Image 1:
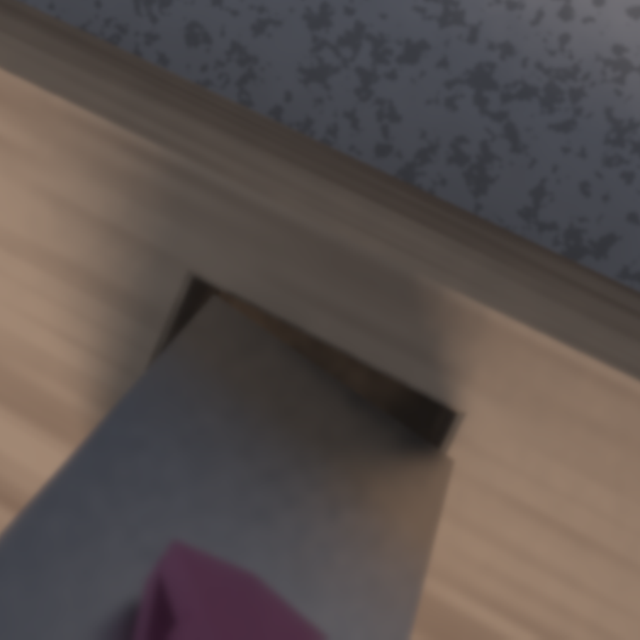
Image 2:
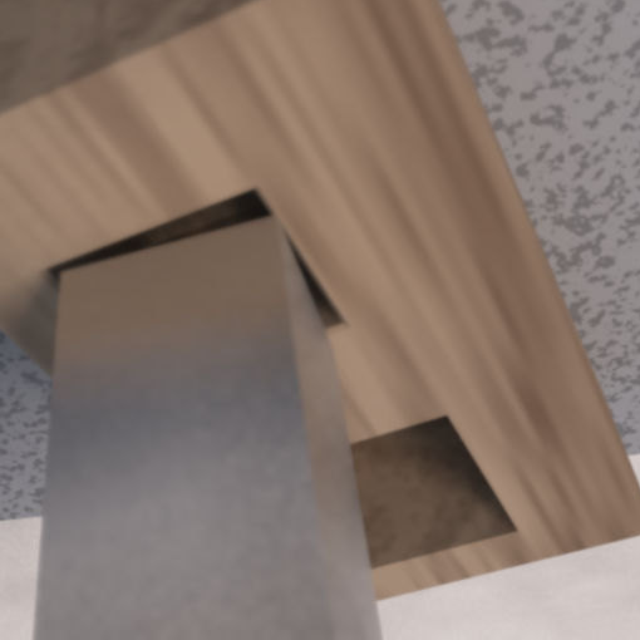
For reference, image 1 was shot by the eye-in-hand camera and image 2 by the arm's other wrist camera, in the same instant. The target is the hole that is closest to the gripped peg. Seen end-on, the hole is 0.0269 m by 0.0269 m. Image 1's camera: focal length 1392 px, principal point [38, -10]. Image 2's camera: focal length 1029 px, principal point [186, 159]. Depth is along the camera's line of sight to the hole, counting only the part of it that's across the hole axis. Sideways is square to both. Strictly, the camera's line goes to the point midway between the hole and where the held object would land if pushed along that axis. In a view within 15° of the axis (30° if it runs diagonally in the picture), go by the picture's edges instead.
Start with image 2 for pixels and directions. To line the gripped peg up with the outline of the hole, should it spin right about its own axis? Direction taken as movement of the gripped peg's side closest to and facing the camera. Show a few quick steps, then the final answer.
Across its tip, its midline runs from [112, 328] to [297, 281]
Matched to the hole, that would run from [117, 335] to [292, 273]
So it's rolled about 8° right
Answer: no
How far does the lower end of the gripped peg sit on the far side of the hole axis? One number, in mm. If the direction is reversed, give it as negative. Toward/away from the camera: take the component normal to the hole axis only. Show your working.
Image 2: tip at [203, 305], hole at [200, 300]
Image 1: tip at [264, 475], hole at [265, 463]
Let g be the gap along the axis, d the offset away from image 2's camera, and s the offset to the right in image 2
s ≈ 0.3 mm
In image 2 it looks 0.6 mm out along the axis: 0.77 g + 0.64 d = 0.6
In image 1 it looks 0.4 mm across the axis (right is positive): -0.94 d - 0.35 s = 0.4
Solving: g = 1.2 mm, d = -0.5 mm
Answer: -0.5
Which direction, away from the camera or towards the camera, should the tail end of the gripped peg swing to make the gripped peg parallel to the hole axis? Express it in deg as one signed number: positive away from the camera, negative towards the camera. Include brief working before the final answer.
Tip at [203, 305]
30 mm back along its center line: [216, 543]
If it were straight, that would be at [216, 543]
The difference has a component of 0.2 px away from the camera
At about 4.97 px/mm, that's 0.2 / 4.97 = 0.0 mm
Its tail end leans asin(0.0 / 30) = 0° that way
Answer: 0
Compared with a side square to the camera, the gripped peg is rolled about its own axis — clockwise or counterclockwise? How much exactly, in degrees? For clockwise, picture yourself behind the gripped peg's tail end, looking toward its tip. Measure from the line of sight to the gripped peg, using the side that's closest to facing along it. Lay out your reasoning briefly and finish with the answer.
Across its tip, its midline runs from [112, 328] to [297, 281]
Square to the camera, that would run from [105, 311] to [300, 300]
So it's rolled about 17° counterclockwise
Answer: 17° counterclockwise
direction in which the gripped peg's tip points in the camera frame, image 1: [0.38, -0.09, 0.92]
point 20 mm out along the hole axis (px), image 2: [207, 446]
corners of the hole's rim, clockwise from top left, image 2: [45, 272], [254, 192], [344, 327], [155, 390]
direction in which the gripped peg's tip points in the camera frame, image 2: [-0.03, -0.67, 0.74]
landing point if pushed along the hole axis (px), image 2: [202, 297]
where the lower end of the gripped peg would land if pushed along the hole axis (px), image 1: [267, 470]
